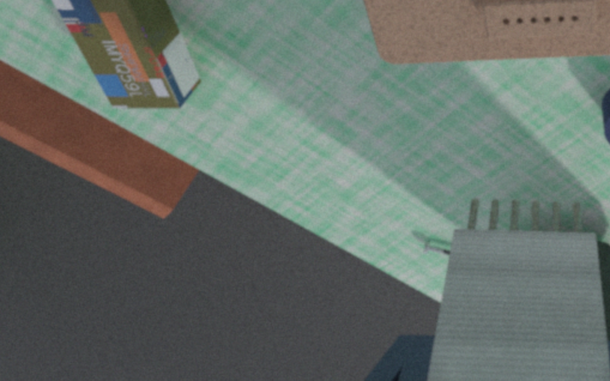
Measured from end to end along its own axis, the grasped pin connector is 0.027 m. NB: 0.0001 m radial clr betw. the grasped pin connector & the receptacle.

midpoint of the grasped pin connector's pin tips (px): [525, 203]
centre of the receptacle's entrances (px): [540, 20]
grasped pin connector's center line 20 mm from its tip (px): [520, 355]
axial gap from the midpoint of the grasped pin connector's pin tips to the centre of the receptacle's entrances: 41.3 mm
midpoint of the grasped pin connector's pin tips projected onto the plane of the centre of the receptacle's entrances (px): [534, 21]
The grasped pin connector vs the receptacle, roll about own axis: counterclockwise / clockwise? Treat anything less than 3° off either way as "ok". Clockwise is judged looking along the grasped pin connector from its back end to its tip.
clockwise
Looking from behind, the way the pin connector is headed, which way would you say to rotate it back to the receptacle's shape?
Counterclockwise.
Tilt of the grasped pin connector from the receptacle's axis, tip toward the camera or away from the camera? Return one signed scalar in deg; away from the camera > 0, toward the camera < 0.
7
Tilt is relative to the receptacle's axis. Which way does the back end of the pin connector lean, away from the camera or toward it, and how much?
Toward the camera, 7 degrees.
